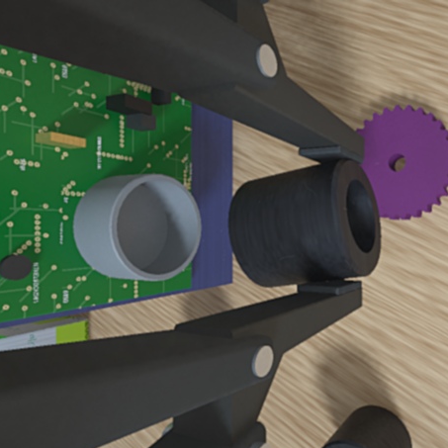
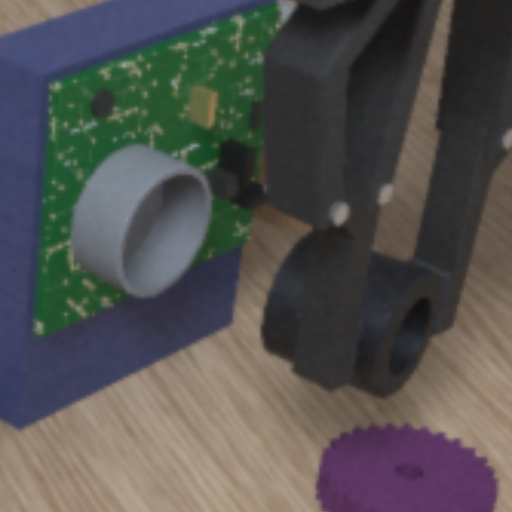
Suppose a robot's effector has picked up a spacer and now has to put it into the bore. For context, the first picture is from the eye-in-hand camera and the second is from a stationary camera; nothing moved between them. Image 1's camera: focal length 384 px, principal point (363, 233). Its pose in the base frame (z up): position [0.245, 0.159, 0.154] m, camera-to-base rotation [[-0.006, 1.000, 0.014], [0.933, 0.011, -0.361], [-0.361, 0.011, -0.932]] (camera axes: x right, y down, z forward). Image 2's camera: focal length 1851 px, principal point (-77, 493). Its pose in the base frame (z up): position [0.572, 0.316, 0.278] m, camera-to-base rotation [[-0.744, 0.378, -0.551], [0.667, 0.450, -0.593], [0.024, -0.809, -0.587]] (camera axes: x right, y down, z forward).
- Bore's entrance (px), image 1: (161, 227)
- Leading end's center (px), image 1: (265, 233)
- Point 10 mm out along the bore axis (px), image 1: (185, 227)
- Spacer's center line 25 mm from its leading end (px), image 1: (344, 219)
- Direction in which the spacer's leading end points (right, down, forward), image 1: [-0.92, 0.15, 0.36]
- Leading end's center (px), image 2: (295, 293)
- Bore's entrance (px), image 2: (165, 233)
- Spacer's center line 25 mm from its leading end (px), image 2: (390, 329)
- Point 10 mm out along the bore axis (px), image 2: (195, 248)
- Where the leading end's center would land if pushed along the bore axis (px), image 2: (162, 227)
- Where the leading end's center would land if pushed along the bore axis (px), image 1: (156, 232)
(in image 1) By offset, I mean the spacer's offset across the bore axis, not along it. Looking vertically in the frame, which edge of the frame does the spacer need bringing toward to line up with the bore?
The top edge
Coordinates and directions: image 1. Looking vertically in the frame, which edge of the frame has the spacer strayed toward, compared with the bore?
The bottom edge
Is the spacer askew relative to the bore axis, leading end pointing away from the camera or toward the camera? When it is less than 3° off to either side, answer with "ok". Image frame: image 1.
ok
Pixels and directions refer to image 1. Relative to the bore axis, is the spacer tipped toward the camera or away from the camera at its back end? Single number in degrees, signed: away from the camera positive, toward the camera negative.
0
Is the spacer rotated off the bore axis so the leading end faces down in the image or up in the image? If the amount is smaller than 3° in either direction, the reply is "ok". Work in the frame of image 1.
Down
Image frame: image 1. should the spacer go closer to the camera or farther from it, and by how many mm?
farther from the camera, 2.1 mm
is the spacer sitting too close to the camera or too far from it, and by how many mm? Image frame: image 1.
too close to the camera, 2.1 mm
